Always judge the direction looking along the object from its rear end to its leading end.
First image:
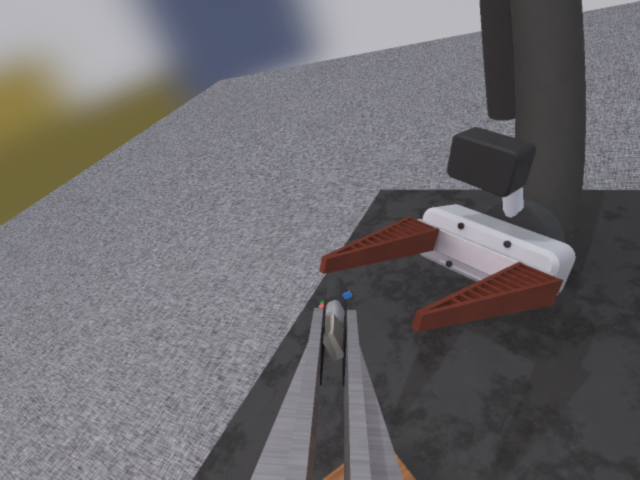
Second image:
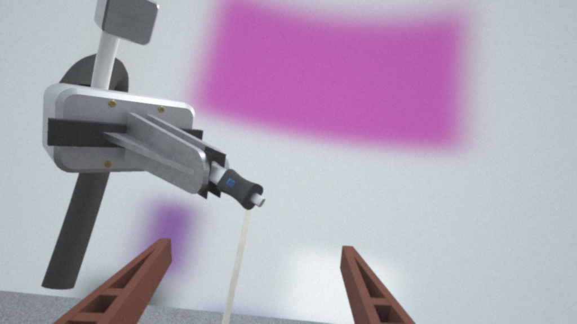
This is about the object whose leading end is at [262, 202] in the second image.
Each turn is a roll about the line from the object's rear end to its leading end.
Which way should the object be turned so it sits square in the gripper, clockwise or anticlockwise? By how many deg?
clockwise, 29 deg
